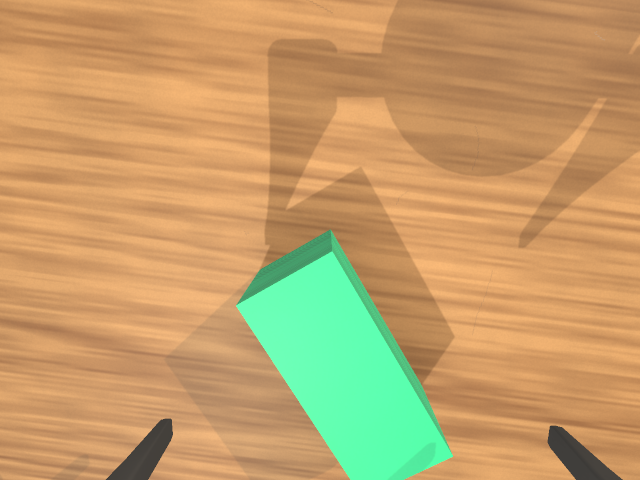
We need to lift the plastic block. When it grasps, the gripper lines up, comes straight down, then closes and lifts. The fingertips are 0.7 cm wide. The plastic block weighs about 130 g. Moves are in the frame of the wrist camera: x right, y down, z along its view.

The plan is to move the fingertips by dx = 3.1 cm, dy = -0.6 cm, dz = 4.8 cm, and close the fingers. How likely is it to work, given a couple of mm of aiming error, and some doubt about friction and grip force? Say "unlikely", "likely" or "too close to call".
too close to call
